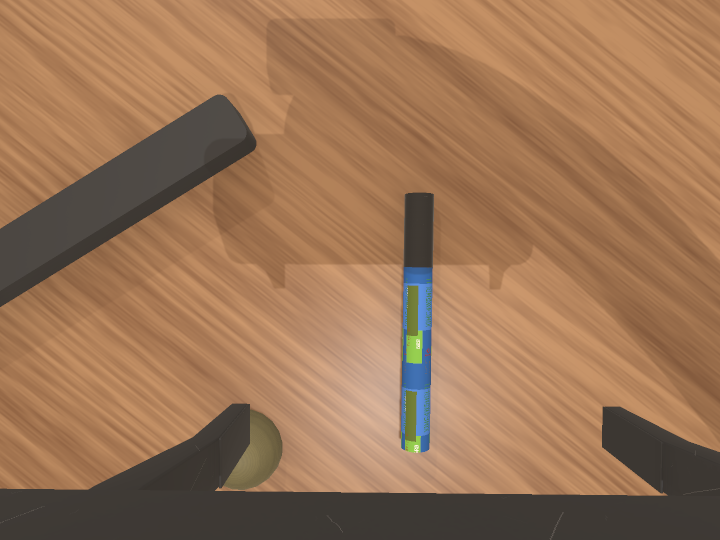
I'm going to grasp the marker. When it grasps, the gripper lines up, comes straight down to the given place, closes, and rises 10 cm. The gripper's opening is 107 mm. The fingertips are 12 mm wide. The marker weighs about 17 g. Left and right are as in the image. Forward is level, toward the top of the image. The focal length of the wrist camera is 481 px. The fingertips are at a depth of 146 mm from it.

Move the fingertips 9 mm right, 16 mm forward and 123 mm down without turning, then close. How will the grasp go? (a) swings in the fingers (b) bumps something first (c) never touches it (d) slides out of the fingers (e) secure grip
e

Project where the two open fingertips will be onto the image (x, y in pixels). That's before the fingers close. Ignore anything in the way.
(318, 321) and (510, 323)

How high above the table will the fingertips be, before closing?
5 mm

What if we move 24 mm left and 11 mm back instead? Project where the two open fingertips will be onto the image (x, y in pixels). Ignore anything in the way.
(171, 459) and (521, 462)
